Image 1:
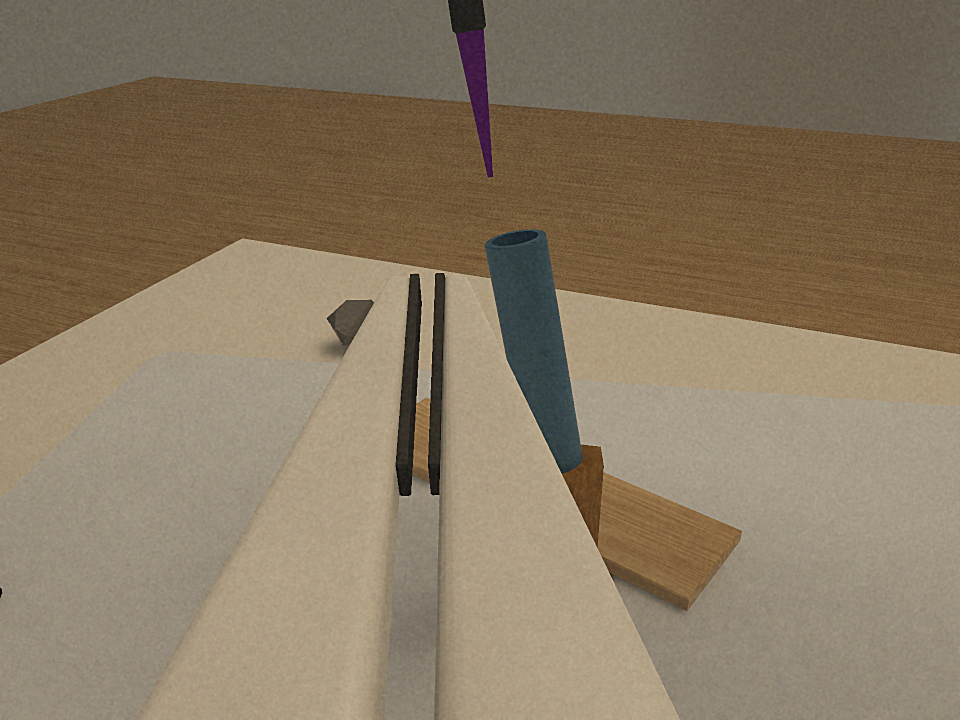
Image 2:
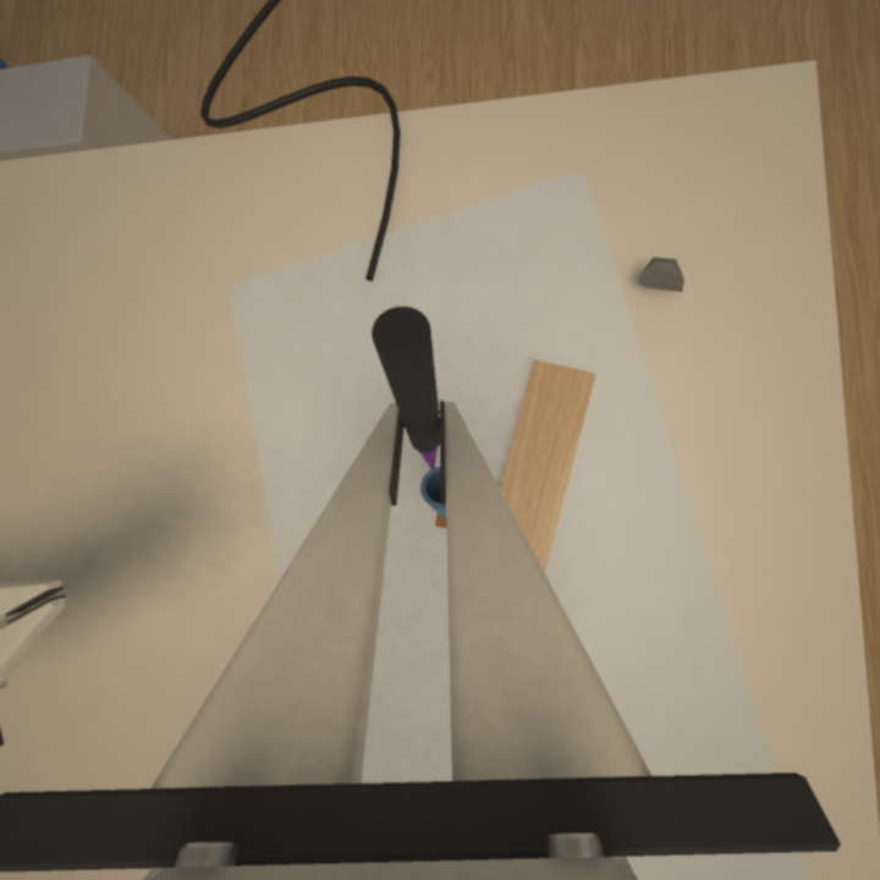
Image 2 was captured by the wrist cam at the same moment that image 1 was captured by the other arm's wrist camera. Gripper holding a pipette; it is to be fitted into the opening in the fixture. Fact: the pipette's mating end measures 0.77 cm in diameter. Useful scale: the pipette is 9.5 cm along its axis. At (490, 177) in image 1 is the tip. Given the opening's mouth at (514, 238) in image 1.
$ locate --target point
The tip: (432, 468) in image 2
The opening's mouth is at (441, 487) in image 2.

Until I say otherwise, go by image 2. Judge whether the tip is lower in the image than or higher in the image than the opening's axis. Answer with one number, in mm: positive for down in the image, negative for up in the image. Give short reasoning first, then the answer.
Tip at (432, 468), opening at (441, 487)
Gap along the axis ≈ 18.7 mm
Pushed straight in, it lands at (439, 478)
Its miss has a component of 8.5 px up in the image
Scale that way ≈ 2.3 px/mm
Offset = 8.5 / 2.3 = 3.7 mm
Final answer: -3.7
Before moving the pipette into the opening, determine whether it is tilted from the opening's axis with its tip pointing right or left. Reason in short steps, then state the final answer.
Tip at (432, 468)
50 mm back along its center line: (423, 425)
If it were straight, that would be at (405, 424)
The difference has a component of 17.0 px right
At about 3.76 px/mm, that's 17.0 / 3.76 = 4.5 mm
Its tail end leans asin(4.5 / 50) = 5° that way, so its tip points left
Final answer: left
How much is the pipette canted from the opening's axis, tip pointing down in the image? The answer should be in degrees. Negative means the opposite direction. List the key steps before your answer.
Tip at (432, 468)
50 mm back along its center line: (423, 425)
If it were straight, that would be at (405, 424)
The difference has a component of 1.5 px down in the image
At about 3.59 px/mm, that's 1.5 / 3.59 = 0.4 mm
Its tail end leans asin(0.4 / 50) = 0° that way
Final answer: 0
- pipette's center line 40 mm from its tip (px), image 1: (469, 27)
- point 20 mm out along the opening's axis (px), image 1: (502, 170)
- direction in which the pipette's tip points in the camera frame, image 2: [0.02, 0.29, 0.96]
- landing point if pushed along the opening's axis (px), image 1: (502, 240)
